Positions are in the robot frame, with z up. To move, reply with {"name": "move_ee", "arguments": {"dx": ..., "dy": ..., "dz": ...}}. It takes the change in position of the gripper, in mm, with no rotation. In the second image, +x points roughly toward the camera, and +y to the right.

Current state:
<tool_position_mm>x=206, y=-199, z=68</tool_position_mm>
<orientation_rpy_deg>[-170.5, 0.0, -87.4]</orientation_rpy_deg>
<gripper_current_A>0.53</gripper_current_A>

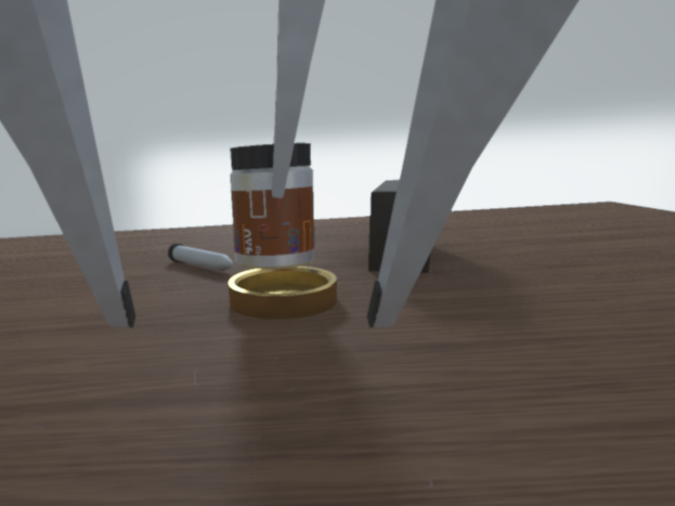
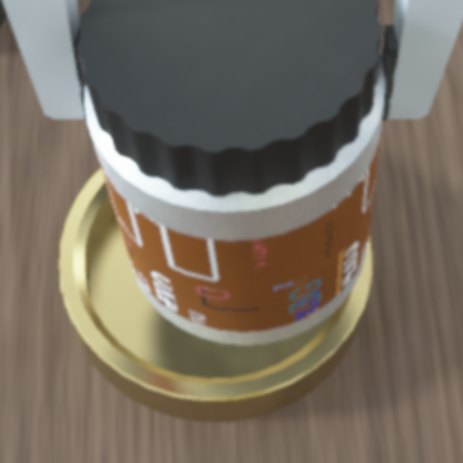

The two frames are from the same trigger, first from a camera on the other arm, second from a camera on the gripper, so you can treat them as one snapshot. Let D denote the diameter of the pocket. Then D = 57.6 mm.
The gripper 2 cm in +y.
{"name": "move_ee", "arguments": {"dx": 0, "dy": 20, "dz": 0}}
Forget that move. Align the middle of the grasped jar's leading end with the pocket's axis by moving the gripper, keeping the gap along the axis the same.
{"name": "move_ee", "arguments": {"dx": -4, "dy": -7, "dz": 0}}
